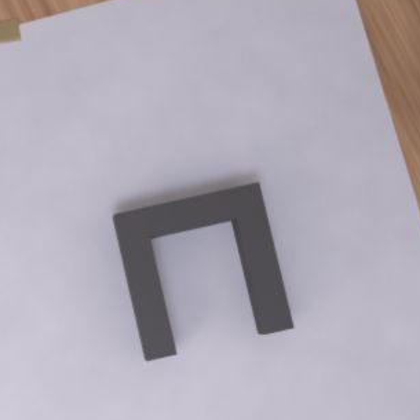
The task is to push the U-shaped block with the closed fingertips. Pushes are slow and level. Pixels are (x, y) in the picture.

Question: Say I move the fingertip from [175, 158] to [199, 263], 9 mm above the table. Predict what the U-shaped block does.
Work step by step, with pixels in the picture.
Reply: In the picture, it goes mostly down.
The center of mass is at [198, 258].
The push's line passes through the center of mass.
Pushing down, through the center of mass, slides it with almost no turn.
Answer: It slides along with almost no turn.
